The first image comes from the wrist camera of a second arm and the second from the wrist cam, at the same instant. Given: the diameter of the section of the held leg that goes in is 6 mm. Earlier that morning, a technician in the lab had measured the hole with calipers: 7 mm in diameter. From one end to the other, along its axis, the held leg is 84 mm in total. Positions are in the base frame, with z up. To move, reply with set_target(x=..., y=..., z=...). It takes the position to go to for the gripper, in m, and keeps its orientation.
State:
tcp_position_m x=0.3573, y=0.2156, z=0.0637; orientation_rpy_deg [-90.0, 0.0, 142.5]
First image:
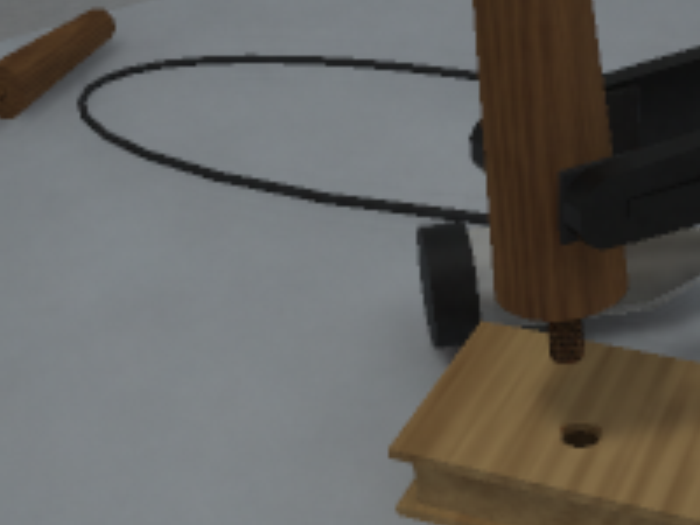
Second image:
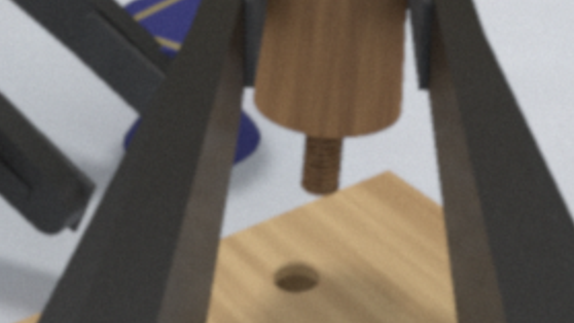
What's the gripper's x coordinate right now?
0.3573 m

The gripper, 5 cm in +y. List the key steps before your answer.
Now at x=0.3573, y=0.2156, z=0.0637
Move by x=0.0000, y=0.0500, z=0.0000
x: 0.3573 + 0.0000 = 0.3573
y: 0.2156 + 0.0500 = 0.2656
z: 0.0637 + 0.0000 = 0.0637
Answer: set_target(x=0.3573, y=0.2656, z=0.0637)

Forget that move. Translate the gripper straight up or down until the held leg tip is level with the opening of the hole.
set_target(x=0.3573, y=0.2156, z=0.0490)
